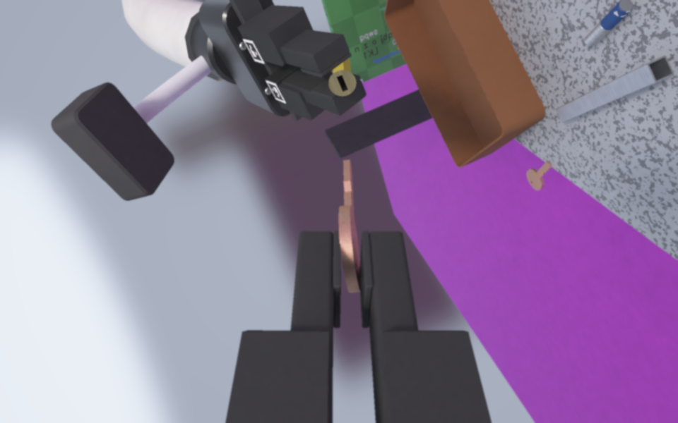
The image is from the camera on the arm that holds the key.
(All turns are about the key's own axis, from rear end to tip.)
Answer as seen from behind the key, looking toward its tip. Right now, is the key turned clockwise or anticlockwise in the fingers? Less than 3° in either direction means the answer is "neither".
Anticlockwise
